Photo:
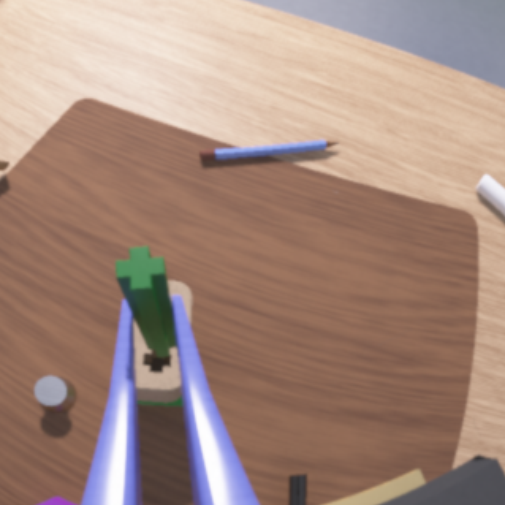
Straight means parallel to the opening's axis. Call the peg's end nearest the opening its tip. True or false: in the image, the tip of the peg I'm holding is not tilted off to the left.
True
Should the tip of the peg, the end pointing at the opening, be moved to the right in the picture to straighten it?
No
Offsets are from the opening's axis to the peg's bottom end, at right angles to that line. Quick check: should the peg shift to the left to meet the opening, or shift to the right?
It should shift to the left.
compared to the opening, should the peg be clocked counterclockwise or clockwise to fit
clockwise
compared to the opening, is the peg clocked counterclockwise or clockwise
counterclockwise
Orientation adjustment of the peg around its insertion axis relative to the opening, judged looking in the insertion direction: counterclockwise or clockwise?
clockwise
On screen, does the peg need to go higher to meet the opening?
Yes
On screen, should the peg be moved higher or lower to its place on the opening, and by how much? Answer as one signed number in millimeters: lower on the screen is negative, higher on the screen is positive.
+2 mm
